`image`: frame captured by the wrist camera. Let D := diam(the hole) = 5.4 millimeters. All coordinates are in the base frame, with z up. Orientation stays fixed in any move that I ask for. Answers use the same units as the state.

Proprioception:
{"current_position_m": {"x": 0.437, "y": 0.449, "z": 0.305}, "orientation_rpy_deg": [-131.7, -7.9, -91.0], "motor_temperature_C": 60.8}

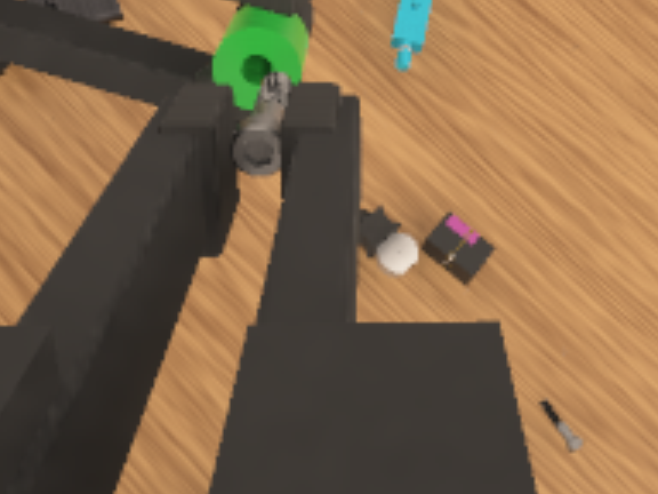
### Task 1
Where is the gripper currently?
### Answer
{"x": 0.437, "y": 0.449, "z": 0.305}
